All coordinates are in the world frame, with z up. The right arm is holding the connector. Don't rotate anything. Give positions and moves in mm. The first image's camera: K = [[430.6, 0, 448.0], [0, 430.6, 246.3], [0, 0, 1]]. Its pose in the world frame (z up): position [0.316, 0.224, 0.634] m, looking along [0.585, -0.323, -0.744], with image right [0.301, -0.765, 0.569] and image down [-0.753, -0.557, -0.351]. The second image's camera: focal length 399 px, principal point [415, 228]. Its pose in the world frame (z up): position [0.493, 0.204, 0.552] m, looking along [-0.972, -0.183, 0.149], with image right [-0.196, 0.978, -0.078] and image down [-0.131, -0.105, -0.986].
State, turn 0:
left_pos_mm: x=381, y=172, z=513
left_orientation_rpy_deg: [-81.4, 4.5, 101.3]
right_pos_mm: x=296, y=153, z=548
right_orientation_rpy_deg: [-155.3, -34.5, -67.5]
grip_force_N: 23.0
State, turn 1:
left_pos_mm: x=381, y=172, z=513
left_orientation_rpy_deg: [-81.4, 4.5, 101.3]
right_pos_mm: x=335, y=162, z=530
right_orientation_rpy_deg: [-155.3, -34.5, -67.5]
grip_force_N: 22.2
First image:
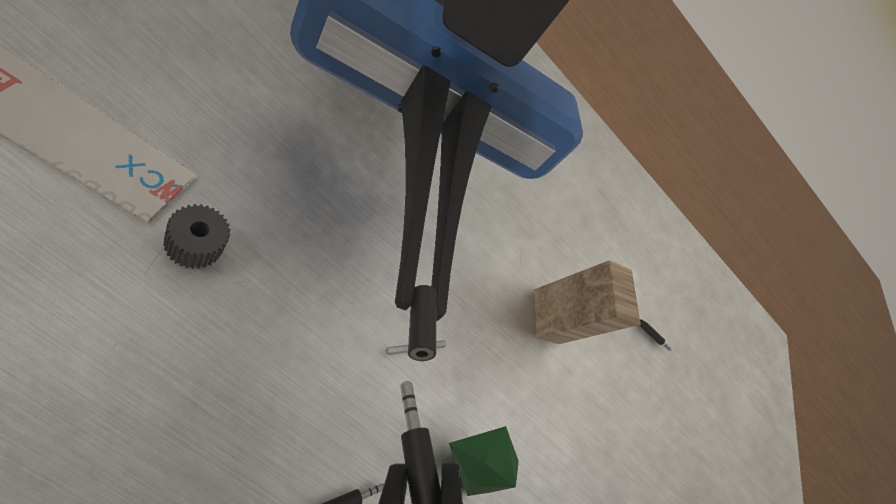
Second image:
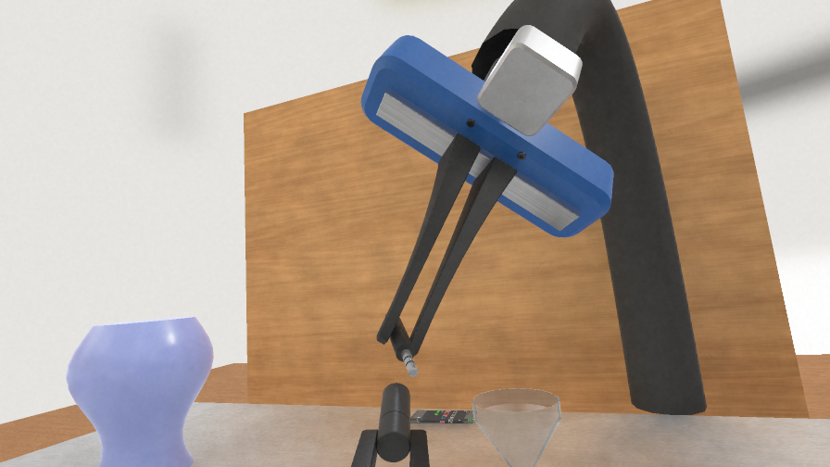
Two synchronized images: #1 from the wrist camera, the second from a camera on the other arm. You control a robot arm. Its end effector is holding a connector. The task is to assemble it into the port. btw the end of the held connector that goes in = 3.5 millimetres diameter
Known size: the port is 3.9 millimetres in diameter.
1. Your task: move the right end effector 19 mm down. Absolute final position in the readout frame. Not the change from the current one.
x=335, y=162, z=511

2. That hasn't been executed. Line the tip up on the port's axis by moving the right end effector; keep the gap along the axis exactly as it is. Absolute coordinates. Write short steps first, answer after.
Now at x=335, y=162, z=530
Move by x=1, y=-6, z=-1
x: 335 + 1 = 336
y: 162 - 6 = 156
z: 530 - 1 = 529
Answer: x=336, y=156, z=529

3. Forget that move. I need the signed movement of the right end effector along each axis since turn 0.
x=39, y=9, z=-18

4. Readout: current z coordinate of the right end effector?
530 mm
